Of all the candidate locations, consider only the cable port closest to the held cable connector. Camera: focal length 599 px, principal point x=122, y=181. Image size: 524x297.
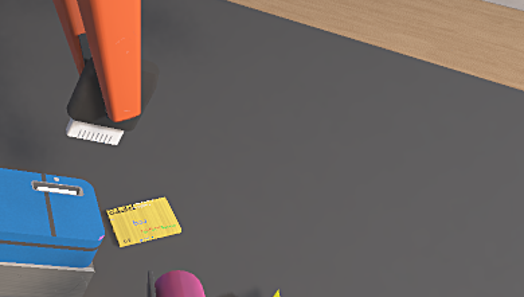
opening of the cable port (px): x=57, y=188
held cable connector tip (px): x=91, y=137
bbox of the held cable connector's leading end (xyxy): [65, 128, 117, 145]
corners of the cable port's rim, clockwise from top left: x=32, y=181, x=80, y=187, x=82, y=195, x=33, y=189
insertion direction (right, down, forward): [-0.35, 0.73, 0.58]
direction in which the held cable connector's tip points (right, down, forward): [-0.39, 0.68, 0.62]
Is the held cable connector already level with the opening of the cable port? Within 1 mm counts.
no
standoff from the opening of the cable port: 28.2 mm
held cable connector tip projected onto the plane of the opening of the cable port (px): x=67, y=194
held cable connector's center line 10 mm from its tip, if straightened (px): x=100, y=114
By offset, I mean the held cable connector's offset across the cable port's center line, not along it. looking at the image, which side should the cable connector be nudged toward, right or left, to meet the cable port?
left
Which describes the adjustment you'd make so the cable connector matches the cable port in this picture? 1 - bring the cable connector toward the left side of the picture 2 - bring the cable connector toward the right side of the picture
1
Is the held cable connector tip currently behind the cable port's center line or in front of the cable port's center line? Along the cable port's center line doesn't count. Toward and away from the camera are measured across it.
in front
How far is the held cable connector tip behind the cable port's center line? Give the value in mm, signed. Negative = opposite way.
-1.4
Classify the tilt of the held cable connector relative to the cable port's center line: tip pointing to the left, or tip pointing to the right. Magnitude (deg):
left, 3°
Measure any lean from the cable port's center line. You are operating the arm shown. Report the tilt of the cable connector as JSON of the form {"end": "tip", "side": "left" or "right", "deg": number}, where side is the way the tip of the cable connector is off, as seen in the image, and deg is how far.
{"end": "tip", "side": "left", "deg": 3}
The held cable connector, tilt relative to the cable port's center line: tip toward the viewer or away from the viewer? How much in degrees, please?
away, 3°
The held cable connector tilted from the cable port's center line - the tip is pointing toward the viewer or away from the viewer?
away
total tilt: 4°
